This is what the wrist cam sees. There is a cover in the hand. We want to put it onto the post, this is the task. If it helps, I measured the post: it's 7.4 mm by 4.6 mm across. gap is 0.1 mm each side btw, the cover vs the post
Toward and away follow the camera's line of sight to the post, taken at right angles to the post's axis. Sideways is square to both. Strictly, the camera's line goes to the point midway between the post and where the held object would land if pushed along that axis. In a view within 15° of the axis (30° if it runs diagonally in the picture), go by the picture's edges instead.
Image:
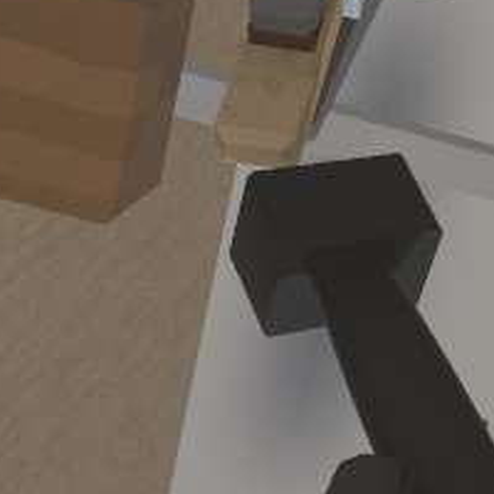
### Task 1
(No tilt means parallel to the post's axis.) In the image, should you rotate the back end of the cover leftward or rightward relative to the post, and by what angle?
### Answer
Leftward, 31°
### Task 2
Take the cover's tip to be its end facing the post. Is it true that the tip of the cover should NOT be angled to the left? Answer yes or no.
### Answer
yes
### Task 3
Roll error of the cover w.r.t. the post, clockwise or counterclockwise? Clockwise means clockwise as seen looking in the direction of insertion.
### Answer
clockwise
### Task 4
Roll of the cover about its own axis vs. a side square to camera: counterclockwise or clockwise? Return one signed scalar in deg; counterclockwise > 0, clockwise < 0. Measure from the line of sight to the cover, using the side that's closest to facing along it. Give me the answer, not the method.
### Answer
-26
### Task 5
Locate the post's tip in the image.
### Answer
(253, 156)
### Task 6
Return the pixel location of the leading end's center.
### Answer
(315, 202)
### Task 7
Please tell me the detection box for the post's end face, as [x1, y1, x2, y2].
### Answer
[224, 143, 282, 168]
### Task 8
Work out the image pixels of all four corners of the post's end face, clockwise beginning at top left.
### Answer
(224, 143), (281, 150), (282, 168), (225, 161)
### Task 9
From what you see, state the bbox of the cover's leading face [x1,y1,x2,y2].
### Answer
[226, 149, 403, 256]
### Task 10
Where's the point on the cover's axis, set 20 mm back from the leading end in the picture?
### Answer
(398, 373)
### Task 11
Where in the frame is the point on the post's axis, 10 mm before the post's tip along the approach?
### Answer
(228, 231)
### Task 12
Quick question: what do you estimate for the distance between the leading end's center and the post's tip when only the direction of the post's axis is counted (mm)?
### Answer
5.6
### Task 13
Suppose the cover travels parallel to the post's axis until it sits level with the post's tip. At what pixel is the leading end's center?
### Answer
(327, 161)
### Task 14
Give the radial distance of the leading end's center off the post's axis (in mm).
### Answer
6.7
